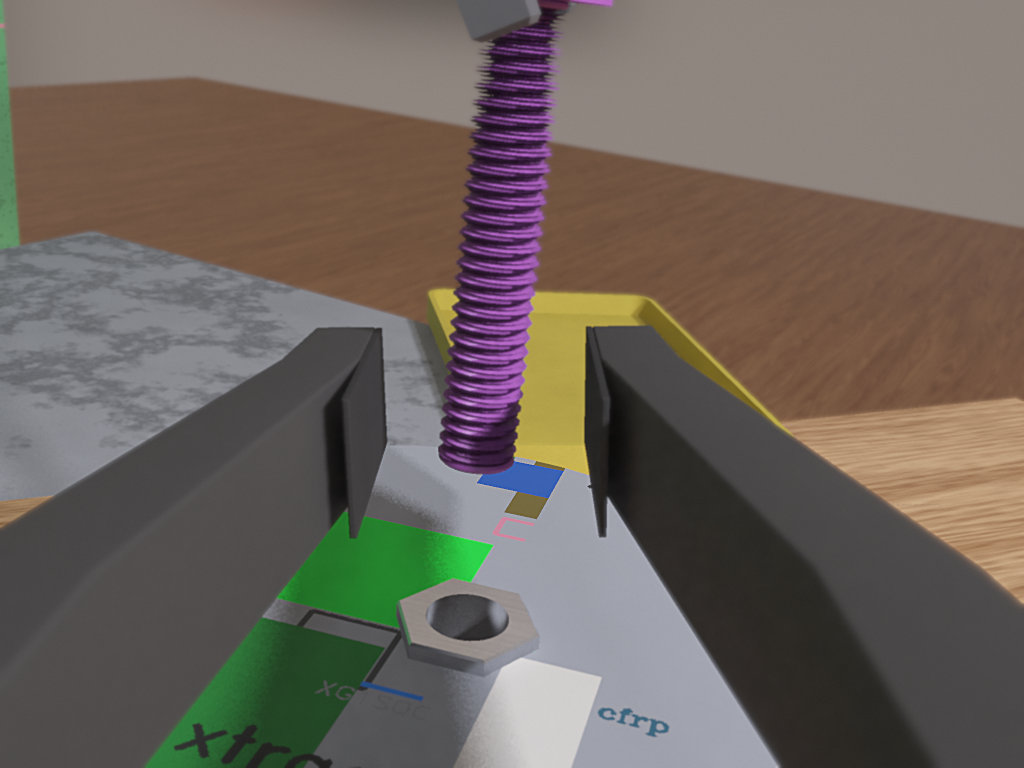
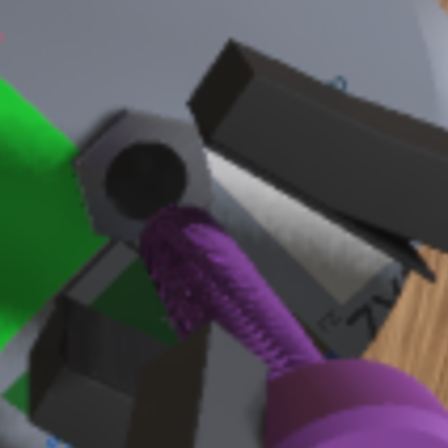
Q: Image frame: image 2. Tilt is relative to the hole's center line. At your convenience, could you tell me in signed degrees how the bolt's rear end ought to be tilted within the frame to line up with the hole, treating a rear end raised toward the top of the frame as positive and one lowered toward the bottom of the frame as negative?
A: -2.3°

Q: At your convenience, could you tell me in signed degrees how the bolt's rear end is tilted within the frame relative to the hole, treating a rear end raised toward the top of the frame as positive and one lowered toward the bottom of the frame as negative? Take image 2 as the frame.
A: +2.3°

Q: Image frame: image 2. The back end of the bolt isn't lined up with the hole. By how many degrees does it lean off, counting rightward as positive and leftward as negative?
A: -1.6°

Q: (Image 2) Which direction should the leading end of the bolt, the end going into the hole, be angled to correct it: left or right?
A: left

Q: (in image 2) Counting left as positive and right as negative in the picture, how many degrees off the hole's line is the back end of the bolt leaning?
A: 1.6°

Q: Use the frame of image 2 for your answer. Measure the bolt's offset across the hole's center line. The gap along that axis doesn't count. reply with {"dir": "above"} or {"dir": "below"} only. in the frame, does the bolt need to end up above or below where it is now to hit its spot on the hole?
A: {"dir": "above"}

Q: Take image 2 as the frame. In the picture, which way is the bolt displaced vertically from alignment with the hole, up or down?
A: Down
